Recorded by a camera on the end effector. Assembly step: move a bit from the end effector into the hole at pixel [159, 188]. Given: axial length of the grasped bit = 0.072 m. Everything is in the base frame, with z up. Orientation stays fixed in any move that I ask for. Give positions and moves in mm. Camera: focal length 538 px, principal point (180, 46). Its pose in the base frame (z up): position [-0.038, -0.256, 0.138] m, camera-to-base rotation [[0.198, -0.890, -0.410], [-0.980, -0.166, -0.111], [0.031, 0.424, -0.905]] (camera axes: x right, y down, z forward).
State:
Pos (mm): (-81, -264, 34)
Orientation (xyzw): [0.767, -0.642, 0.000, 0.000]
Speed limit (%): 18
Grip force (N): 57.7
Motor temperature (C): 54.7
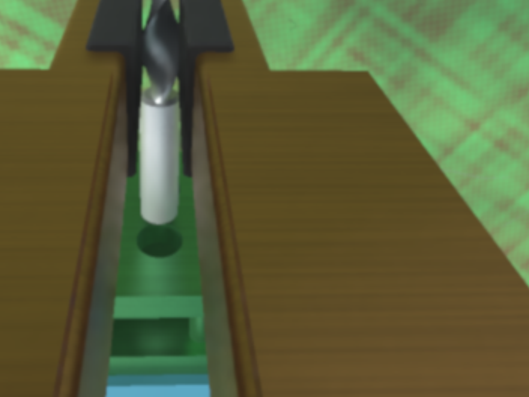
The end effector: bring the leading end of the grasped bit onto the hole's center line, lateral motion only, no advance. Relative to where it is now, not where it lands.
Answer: (0, 0, -11)
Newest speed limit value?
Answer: 18%
